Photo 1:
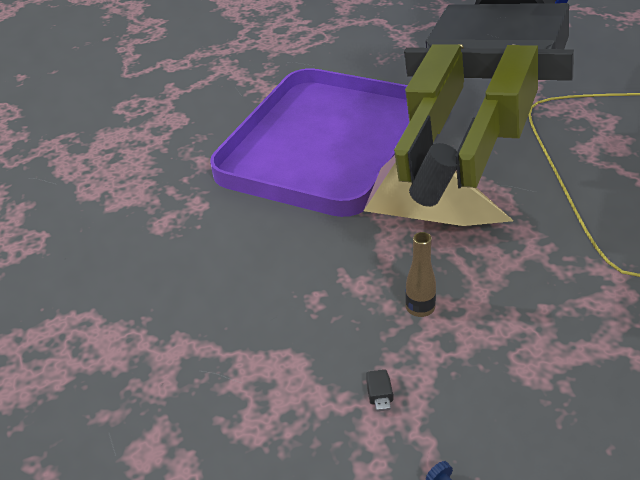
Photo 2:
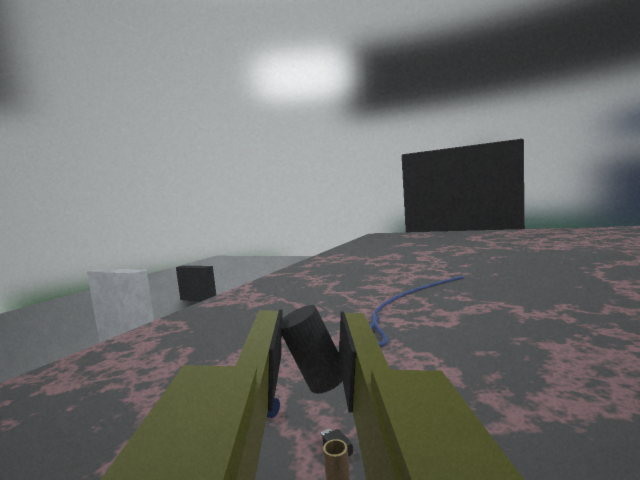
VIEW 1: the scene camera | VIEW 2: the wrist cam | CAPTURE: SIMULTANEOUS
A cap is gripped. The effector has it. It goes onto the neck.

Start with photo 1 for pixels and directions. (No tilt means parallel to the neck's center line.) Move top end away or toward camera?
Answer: away

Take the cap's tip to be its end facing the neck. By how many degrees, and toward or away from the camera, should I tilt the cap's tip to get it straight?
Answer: 4 degrees, toward the camera.

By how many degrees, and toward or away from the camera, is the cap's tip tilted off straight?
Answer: 4 degrees, away from the camera.

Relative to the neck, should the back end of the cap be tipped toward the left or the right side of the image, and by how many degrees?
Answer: Toward the left side, 20 degrees
